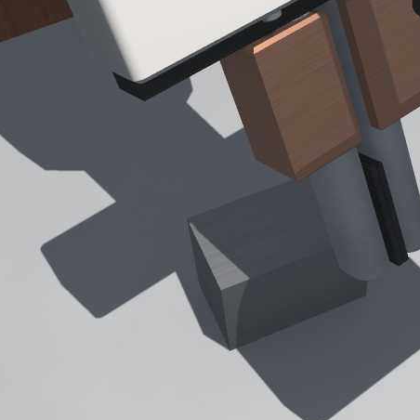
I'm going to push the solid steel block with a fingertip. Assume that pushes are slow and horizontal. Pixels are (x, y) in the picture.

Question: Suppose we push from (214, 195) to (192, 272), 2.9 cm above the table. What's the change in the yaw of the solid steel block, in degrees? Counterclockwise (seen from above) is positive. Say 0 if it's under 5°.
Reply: 30
